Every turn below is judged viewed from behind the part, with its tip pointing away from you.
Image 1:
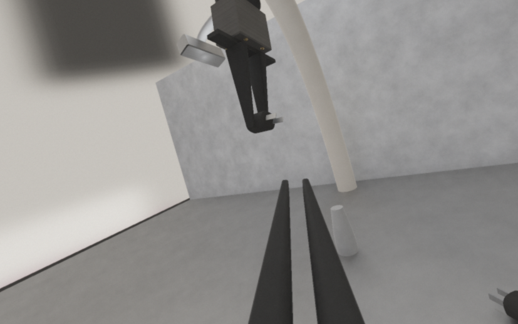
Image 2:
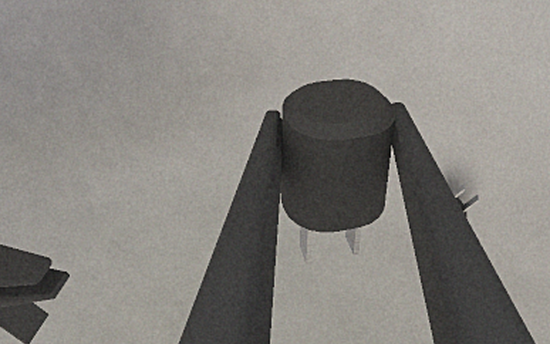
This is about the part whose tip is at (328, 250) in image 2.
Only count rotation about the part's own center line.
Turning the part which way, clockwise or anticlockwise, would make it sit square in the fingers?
clockwise

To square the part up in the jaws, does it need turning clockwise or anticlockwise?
clockwise
